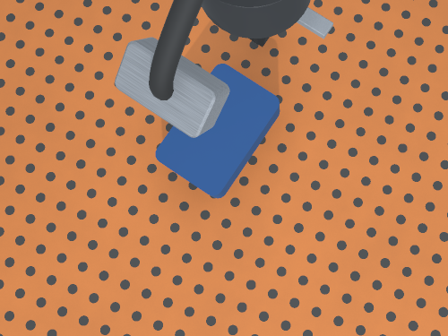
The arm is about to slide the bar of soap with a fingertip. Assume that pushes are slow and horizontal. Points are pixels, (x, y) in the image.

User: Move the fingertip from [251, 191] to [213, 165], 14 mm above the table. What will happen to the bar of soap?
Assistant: It slides, and turns clockwise by about 20° (seen from above).
